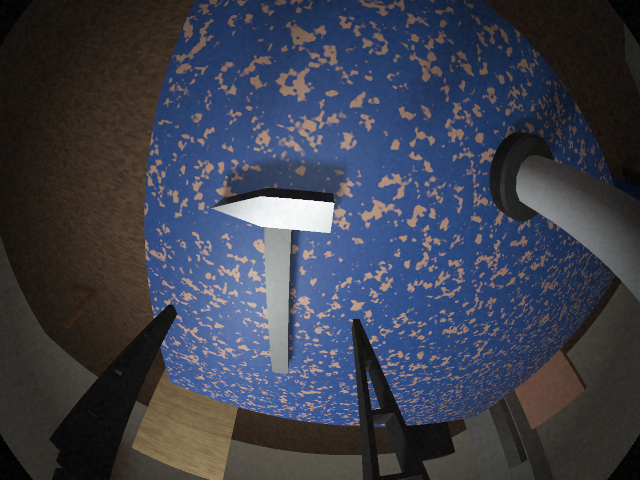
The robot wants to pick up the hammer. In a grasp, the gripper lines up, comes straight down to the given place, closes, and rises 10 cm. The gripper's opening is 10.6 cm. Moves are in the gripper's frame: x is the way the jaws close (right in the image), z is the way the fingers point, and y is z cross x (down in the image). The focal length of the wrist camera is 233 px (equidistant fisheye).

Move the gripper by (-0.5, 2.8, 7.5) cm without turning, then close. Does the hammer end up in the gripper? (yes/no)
no
